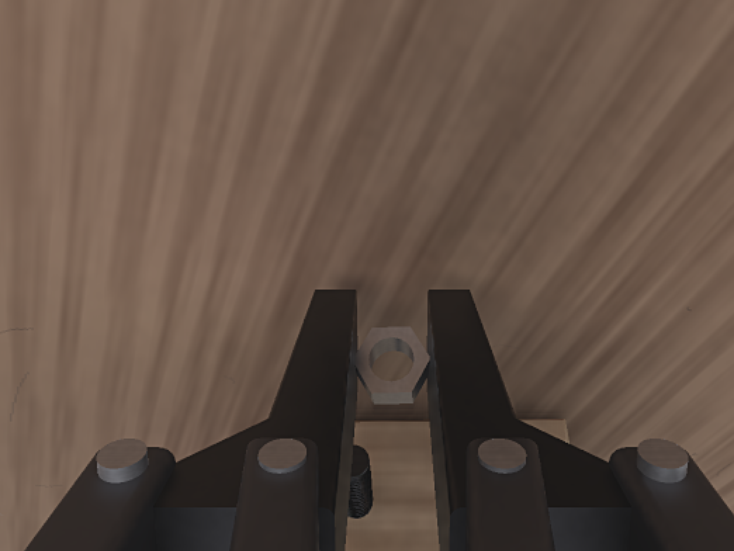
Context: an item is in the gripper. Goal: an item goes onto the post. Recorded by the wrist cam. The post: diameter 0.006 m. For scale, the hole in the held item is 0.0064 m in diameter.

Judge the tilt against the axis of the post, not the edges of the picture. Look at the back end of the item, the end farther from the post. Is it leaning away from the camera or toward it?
Toward it

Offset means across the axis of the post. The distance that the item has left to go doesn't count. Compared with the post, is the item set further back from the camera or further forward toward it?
Further back

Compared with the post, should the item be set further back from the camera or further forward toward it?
Further forward

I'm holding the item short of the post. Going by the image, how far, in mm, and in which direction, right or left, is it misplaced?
7.4 mm, right

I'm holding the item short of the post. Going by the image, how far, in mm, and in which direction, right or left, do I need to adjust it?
7.4 mm, left
